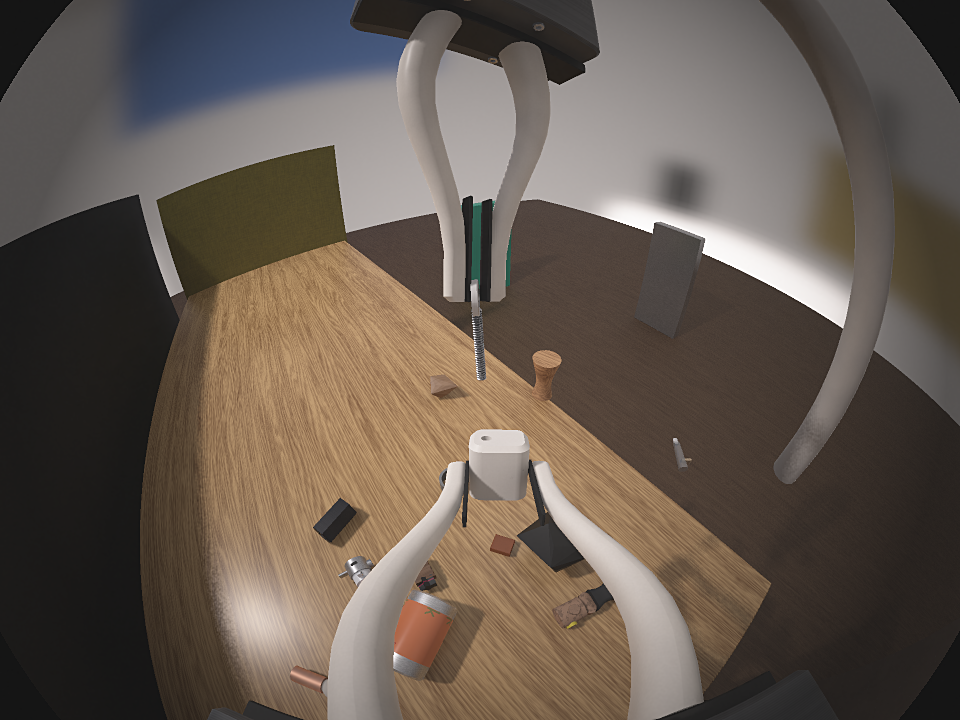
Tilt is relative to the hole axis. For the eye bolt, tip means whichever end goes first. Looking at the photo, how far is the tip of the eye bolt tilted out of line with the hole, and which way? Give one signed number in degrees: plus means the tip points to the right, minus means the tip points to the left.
3.7°
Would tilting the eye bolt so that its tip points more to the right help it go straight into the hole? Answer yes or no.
no
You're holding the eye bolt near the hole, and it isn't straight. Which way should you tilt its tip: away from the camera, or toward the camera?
toward
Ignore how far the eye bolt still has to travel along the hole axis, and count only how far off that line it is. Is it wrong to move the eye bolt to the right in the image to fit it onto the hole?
No
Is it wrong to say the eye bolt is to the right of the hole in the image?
Yes
